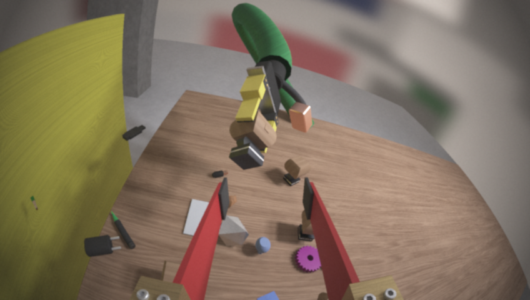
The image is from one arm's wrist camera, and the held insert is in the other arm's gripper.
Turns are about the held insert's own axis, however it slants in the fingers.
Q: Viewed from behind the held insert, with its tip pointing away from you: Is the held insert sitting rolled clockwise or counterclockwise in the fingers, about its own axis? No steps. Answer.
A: clockwise
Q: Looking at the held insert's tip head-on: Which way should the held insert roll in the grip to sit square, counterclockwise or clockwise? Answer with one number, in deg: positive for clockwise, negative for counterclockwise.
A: 19
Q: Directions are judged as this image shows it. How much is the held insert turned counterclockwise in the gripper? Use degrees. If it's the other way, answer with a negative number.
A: 19
